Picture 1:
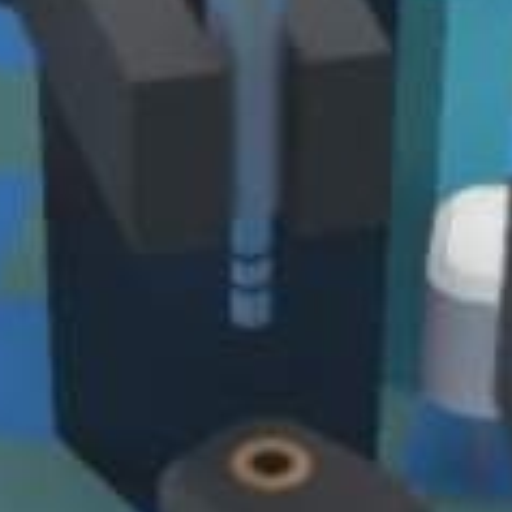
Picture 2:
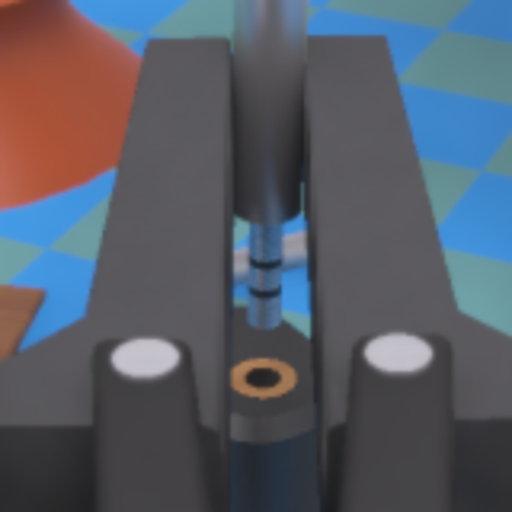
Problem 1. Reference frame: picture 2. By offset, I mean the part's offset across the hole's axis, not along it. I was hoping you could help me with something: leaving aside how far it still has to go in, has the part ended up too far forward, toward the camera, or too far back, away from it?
forward
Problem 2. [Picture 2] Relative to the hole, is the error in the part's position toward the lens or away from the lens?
Toward the lens
